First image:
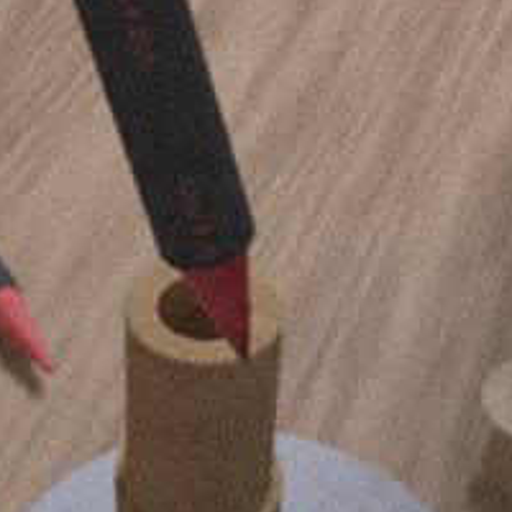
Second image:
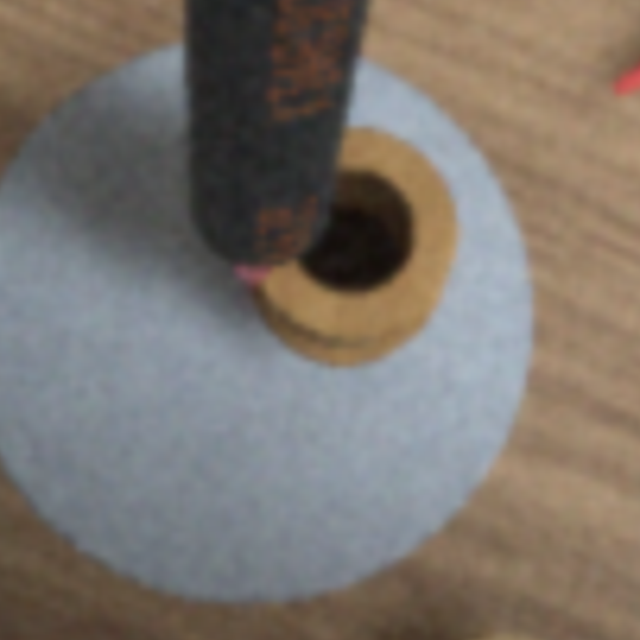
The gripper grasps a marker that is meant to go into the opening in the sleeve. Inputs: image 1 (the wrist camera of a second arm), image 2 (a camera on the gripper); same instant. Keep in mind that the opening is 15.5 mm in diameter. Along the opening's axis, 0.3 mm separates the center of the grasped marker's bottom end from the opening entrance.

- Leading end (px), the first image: (245, 359)
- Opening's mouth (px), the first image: (204, 307)
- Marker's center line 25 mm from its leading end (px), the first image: (205, 233)
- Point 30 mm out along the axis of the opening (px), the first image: (208, 160)
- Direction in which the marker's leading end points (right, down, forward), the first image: [0.26, 0.82, 0.51]
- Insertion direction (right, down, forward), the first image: [0.00, 0.81, 0.58]
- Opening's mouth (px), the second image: (352, 230)
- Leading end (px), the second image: (252, 281)
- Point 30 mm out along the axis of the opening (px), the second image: (358, 197)
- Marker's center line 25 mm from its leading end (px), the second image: (259, 199)
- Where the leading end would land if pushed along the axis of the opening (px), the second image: (252, 281)
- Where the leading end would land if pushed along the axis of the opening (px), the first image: (245, 360)

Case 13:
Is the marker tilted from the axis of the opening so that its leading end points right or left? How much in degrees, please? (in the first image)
16 degrees right

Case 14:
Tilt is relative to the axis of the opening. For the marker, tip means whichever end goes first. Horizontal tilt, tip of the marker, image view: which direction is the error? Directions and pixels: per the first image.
Right

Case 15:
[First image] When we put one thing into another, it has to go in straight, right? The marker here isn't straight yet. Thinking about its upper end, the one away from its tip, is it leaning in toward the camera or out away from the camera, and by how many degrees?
Out away from the camera, 3 degrees.

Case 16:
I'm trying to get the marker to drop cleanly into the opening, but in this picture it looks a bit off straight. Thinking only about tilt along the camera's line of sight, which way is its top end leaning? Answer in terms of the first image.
Away from the camera

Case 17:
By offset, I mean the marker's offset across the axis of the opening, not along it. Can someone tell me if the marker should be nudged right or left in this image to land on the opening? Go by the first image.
It should be nudged left.

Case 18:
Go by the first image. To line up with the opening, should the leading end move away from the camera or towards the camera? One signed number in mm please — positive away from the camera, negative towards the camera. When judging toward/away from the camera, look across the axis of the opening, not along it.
11.5

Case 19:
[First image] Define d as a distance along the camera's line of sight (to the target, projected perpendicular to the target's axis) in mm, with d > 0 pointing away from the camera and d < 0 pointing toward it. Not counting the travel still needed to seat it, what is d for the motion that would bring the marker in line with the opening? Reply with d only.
11.5
